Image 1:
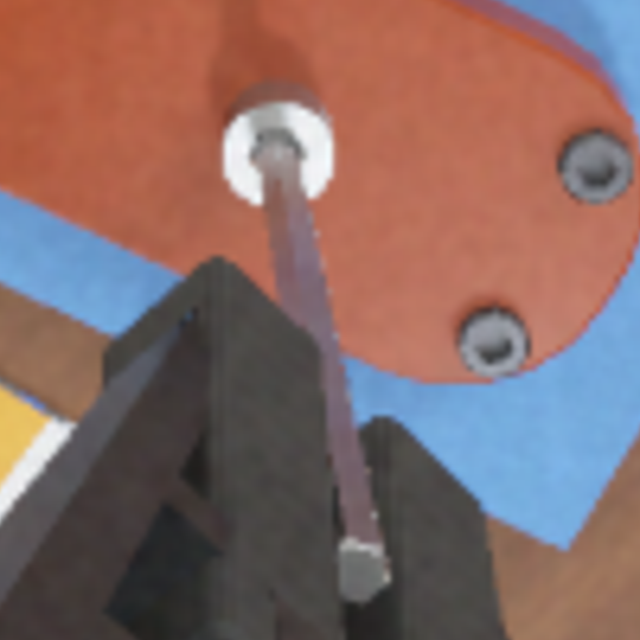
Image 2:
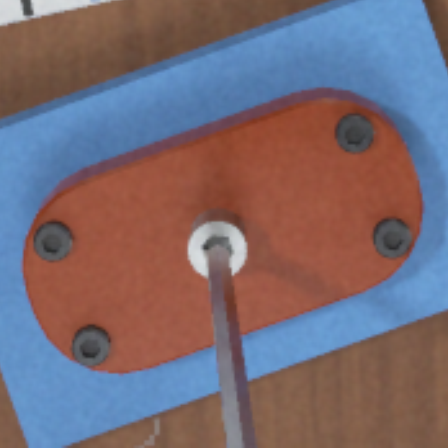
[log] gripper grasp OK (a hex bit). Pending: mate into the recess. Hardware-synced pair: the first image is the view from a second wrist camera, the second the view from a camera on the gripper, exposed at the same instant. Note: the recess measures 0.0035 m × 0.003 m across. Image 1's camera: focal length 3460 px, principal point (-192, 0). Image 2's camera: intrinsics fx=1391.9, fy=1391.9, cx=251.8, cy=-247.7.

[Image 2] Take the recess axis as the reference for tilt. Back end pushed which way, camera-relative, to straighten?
Toward the camera.
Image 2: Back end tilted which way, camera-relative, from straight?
Away from the camera.
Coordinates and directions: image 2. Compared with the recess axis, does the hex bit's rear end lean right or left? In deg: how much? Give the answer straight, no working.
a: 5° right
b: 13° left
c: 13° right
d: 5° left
a
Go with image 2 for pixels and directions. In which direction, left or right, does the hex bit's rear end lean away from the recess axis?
right
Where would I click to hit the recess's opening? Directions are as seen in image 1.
(278, 155)
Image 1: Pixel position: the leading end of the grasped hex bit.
(279, 164)
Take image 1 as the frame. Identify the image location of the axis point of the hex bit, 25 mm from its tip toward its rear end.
(298, 268)
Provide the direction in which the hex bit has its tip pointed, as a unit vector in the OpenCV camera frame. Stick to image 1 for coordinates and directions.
[0.09, -0.18, 0.98]
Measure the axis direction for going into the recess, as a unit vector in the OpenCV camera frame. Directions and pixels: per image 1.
[0.10, -0.30, 0.95]
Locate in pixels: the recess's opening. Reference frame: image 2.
(217, 250)
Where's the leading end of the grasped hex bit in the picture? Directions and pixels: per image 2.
(217, 256)
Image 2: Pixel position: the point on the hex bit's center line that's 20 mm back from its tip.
(228, 346)
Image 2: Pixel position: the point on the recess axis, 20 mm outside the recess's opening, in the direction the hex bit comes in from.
(213, 321)
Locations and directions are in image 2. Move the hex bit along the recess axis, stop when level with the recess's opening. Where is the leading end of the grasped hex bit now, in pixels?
(217, 250)
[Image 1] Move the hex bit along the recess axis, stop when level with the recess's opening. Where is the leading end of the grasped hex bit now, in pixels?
(278, 154)
